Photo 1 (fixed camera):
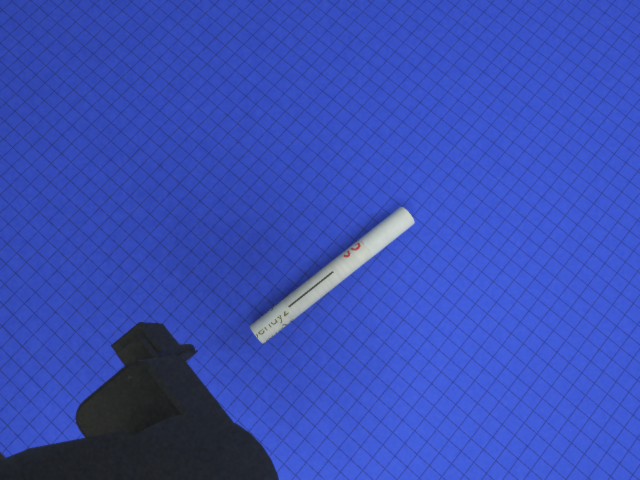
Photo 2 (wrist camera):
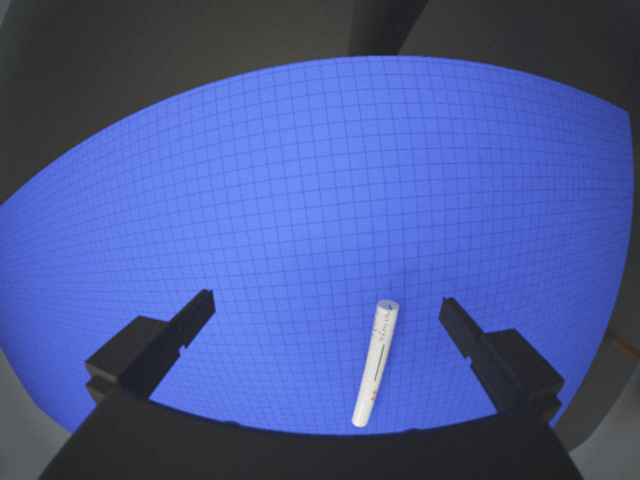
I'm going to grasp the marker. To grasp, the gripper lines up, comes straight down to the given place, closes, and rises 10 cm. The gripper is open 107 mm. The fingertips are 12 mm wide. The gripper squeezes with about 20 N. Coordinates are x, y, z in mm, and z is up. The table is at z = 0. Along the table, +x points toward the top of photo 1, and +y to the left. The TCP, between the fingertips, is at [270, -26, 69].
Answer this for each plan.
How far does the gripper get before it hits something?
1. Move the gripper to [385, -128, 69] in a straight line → All the way
